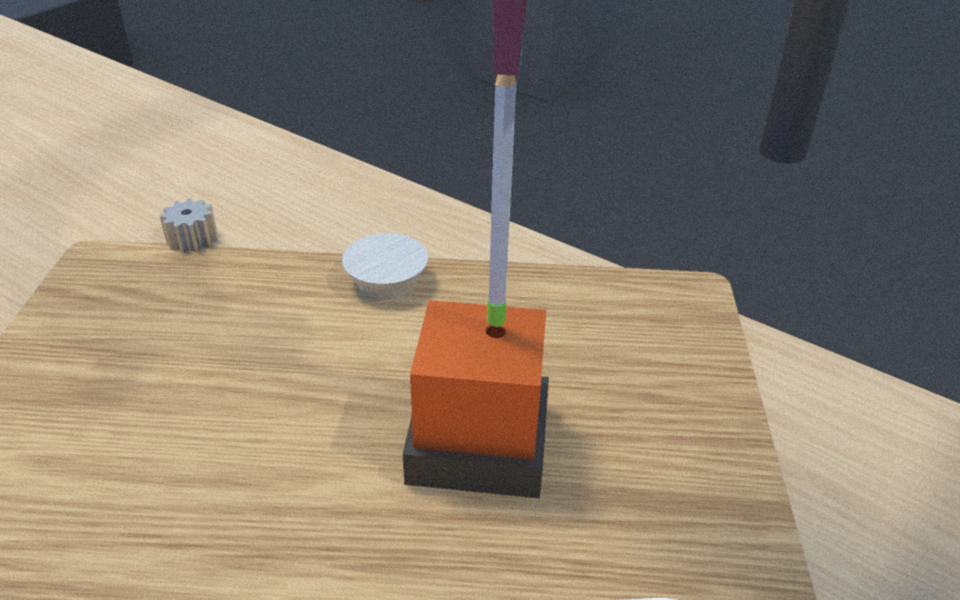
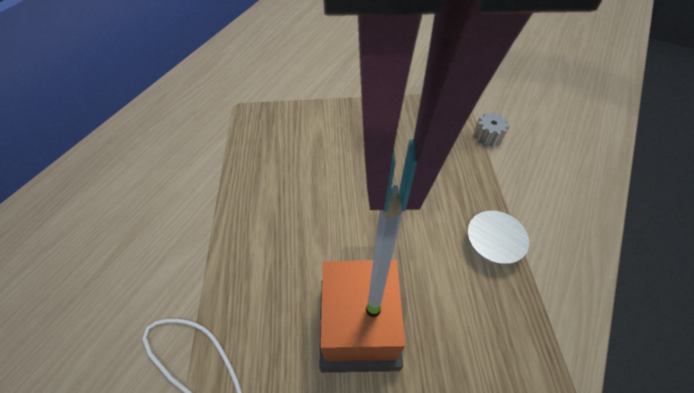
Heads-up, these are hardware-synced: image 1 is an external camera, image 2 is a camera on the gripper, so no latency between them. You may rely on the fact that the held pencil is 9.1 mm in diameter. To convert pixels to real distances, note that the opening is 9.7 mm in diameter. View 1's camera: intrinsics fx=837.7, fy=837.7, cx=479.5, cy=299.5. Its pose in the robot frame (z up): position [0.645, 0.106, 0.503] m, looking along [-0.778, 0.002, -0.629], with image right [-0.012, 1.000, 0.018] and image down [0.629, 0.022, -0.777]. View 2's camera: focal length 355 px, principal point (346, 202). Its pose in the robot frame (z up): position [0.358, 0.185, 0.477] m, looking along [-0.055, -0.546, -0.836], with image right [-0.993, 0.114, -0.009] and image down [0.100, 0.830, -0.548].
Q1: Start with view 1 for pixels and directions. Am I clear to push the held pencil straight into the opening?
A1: Yes. It's lined up and straight, so guide it straight in.
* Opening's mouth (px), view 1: (495, 330)
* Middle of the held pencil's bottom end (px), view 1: (496, 321)
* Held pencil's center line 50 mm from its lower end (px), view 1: (499, 237)
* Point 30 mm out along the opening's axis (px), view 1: (497, 282)
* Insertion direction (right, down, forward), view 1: [-0.02, 0.78, 0.63]
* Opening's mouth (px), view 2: (373, 309)
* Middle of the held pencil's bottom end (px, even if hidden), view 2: (373, 307)
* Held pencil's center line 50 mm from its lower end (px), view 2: (378, 280)
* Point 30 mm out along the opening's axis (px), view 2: (375, 295)
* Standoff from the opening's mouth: 5.9 mm
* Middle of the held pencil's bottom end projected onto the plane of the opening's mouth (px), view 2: (373, 309)
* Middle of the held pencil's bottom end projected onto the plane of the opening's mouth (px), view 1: (495, 330)
